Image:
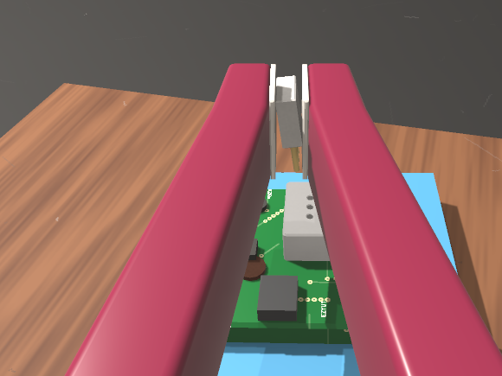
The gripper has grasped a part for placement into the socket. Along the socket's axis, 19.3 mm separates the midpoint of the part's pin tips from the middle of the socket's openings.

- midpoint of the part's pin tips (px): (296, 161)
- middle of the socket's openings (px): (310, 206)
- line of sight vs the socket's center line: 48°
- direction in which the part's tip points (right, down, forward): [0.13, 0.90, 0.42]
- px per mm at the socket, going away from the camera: 2.6
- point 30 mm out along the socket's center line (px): (307, 109)
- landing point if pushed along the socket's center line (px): (299, 223)
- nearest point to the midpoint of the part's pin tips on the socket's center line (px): (308, 145)
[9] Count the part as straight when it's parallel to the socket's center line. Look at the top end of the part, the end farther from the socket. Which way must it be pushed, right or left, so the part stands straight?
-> Right
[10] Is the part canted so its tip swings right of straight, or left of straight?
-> Right
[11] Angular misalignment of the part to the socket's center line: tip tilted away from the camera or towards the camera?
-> towards
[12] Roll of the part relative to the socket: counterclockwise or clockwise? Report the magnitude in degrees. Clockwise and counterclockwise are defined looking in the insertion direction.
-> 3° counterclockwise
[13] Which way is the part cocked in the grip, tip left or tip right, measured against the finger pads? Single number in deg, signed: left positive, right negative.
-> -7
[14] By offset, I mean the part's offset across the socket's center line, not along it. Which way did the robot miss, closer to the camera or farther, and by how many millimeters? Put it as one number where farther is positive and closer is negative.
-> -6.0 mm
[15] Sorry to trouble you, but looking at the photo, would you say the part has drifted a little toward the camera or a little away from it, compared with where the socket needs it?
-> toward
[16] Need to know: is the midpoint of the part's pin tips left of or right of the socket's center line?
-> left
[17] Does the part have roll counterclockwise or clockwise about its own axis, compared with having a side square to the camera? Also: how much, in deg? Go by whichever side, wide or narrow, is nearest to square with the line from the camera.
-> 5° clockwise
